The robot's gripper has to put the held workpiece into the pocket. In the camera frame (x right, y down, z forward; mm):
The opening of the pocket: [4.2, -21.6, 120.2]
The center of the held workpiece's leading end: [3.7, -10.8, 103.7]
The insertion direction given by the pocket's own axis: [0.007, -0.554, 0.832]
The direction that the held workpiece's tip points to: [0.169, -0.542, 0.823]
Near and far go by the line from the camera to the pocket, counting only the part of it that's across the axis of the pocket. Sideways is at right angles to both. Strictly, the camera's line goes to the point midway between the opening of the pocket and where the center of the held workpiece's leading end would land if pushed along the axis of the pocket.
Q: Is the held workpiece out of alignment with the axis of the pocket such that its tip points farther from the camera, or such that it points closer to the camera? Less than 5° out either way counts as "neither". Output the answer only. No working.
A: neither

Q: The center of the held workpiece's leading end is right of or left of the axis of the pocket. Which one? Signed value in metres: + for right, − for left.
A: 0.000

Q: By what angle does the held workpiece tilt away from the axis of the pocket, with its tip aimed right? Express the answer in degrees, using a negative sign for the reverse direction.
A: +9
